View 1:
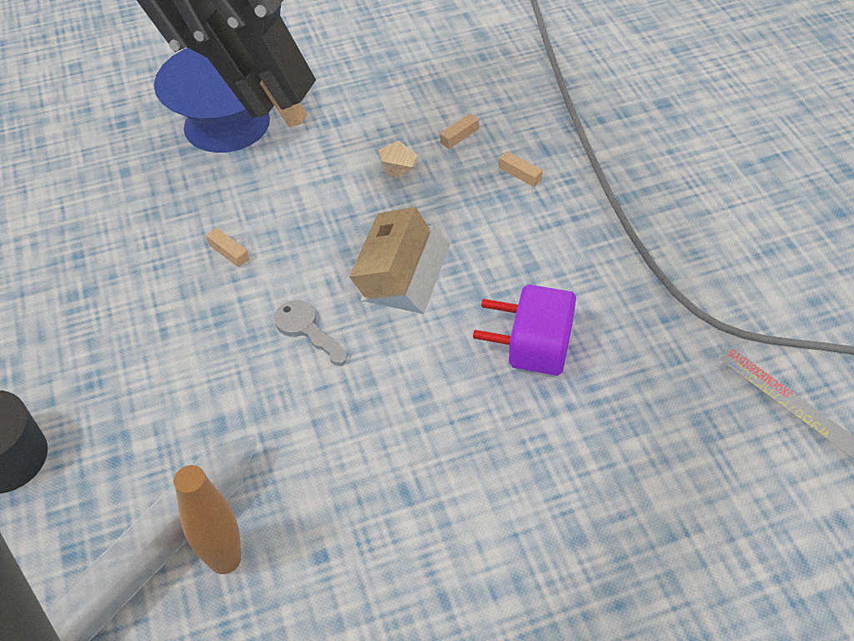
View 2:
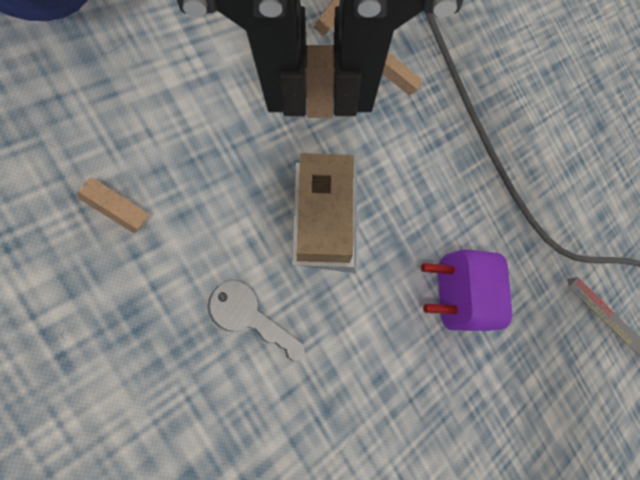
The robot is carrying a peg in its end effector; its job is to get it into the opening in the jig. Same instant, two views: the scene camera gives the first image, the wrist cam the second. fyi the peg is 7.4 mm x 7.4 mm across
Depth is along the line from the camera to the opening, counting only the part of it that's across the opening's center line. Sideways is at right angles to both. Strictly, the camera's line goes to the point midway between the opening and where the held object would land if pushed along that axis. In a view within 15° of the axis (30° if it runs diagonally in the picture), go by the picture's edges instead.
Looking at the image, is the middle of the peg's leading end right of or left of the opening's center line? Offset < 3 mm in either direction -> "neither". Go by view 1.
Left
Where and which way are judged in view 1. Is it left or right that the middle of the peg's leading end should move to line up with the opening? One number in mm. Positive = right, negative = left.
5
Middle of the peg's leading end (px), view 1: (298, 121)
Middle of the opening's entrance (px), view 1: (384, 229)
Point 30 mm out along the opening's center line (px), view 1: (354, 186)
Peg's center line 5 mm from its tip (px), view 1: (292, 112)
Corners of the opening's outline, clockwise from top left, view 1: (380, 225), (393, 223), (388, 234), (375, 236)
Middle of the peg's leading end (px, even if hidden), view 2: (320, 108)
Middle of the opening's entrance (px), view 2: (321, 184)
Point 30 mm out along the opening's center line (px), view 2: (324, 156)
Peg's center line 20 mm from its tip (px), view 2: (320, 66)
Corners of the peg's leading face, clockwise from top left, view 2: (309, 98), (330, 98), (330, 117), (309, 117)
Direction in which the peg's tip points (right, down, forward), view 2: [0.00, 0.33, 0.94]
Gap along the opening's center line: 74 mm
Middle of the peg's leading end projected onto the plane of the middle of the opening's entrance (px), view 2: (313, 190)
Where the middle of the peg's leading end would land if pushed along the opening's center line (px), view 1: (377, 235)
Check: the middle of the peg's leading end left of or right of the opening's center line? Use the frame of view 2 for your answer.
Left
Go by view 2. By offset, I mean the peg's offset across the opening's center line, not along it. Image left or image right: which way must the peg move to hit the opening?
Image right
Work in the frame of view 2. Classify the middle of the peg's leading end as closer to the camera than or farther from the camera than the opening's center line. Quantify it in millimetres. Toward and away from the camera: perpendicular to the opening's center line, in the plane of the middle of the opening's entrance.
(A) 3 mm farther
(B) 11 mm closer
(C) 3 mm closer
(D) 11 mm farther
C
